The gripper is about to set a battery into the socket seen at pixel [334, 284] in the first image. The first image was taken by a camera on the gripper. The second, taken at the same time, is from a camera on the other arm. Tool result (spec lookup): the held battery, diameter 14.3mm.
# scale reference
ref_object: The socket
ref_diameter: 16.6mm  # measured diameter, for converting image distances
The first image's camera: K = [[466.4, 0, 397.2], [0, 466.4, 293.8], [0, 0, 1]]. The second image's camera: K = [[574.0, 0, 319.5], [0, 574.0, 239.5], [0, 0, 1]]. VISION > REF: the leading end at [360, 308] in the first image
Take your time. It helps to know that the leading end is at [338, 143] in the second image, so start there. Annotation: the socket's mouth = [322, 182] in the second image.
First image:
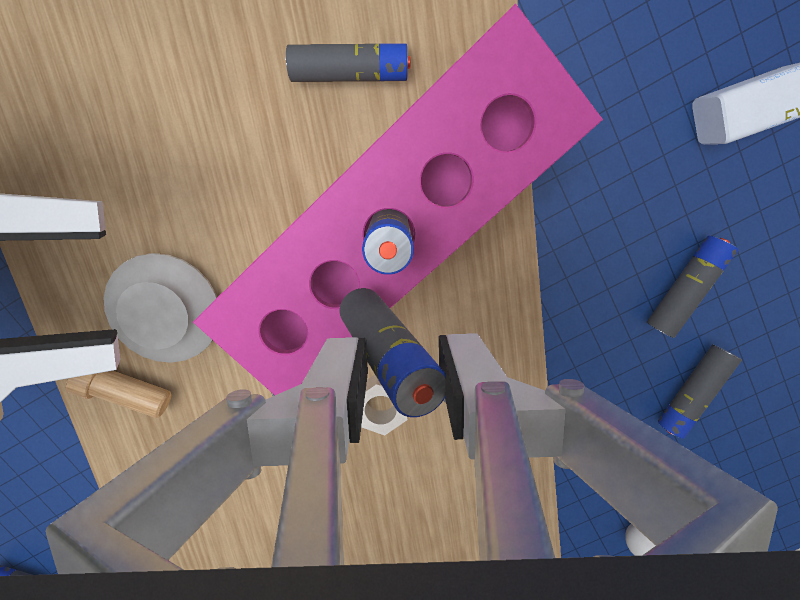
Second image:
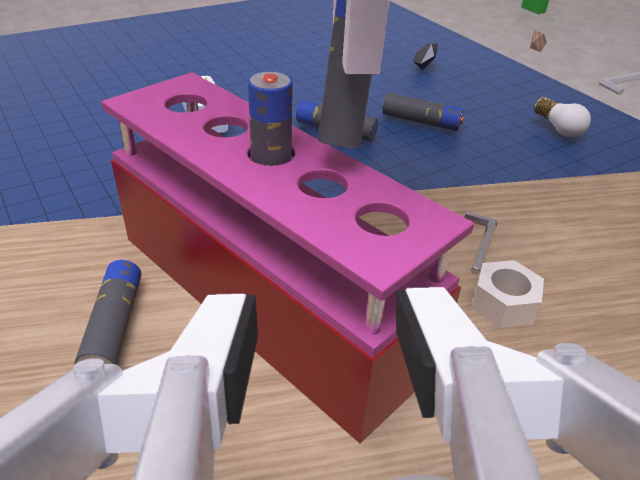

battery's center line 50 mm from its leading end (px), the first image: [422, 392]
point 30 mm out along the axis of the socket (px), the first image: [321, 313]
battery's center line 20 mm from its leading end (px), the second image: [348, 81]
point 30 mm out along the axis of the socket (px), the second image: [327, 97]
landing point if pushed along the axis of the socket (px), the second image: [337, 167]
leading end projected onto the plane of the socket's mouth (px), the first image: [362, 299]
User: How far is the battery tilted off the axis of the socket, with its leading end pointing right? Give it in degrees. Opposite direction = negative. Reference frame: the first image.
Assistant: -21
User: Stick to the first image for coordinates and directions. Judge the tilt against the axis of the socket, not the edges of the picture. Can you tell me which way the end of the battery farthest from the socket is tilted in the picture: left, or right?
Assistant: Right
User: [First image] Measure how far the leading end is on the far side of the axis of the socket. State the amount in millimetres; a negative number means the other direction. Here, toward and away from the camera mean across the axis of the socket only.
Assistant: 1.9
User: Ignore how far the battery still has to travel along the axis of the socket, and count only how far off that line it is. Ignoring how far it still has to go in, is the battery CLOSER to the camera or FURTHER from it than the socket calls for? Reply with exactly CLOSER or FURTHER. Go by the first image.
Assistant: FURTHER
